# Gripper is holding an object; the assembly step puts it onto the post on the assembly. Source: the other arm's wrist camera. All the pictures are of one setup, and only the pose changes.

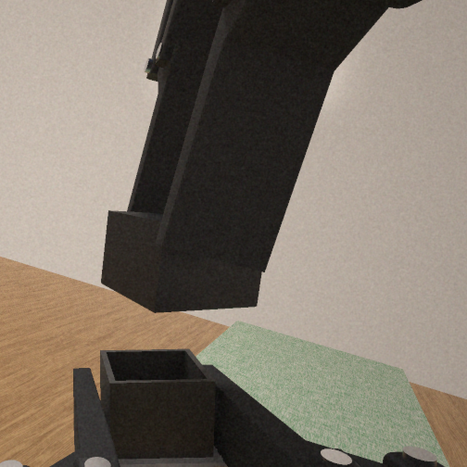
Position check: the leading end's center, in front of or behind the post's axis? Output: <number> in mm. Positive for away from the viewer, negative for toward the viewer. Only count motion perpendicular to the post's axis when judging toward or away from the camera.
-3.2

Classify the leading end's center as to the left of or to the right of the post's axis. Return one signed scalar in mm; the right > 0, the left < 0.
5.4

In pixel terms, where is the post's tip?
[152, 364]

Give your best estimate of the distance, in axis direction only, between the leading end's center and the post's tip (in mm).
20.7

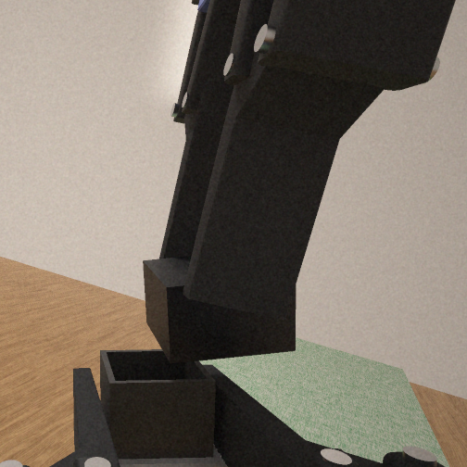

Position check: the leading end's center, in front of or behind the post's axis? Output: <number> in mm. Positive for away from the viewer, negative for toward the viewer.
5.5

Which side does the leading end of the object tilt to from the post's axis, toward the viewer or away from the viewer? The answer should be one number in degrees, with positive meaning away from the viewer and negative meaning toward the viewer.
5

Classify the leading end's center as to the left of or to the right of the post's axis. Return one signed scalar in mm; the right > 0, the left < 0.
15.4

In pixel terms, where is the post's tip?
[152, 364]

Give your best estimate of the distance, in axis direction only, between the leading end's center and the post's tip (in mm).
7.5

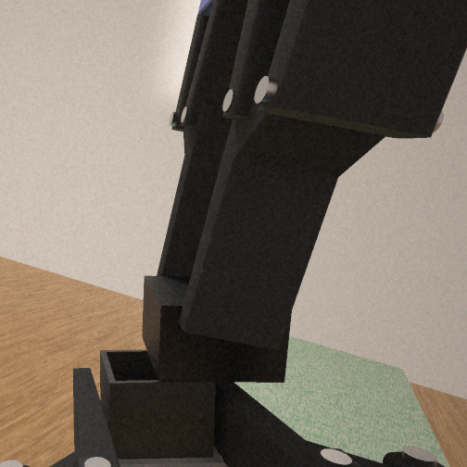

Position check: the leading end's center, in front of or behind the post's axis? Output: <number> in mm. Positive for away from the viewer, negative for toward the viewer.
5.4

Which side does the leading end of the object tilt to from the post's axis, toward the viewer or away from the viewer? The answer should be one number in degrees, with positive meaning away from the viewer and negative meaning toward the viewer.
4

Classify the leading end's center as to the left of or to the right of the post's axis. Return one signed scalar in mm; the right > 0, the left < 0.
13.6

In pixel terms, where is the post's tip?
[152, 364]

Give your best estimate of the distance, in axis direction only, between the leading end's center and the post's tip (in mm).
1.1

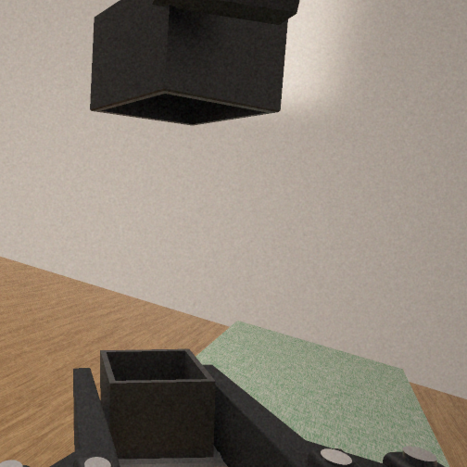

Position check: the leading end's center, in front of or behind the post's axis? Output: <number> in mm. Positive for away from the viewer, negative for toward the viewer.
-17.5

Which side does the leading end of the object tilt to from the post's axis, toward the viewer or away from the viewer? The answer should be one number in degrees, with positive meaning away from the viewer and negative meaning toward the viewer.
-2

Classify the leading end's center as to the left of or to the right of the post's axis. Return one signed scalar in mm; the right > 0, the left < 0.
5.6

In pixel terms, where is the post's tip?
[152, 364]

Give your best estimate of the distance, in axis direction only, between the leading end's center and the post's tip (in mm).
64.2

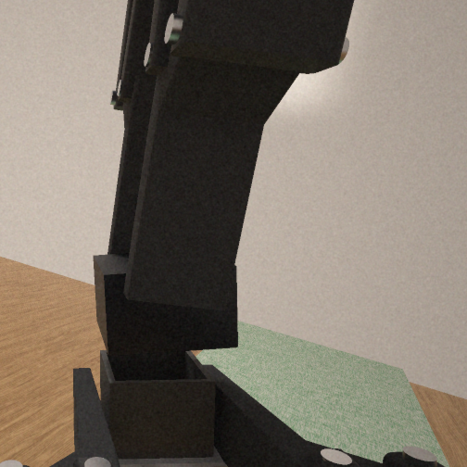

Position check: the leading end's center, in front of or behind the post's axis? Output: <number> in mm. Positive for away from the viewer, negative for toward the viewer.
-2.2

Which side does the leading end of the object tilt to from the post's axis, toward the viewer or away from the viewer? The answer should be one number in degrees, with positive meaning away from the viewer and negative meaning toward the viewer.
1

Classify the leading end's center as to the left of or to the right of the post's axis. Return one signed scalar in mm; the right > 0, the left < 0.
1.7

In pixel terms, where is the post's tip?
[152, 364]

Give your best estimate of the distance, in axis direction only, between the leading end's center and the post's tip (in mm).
9.7
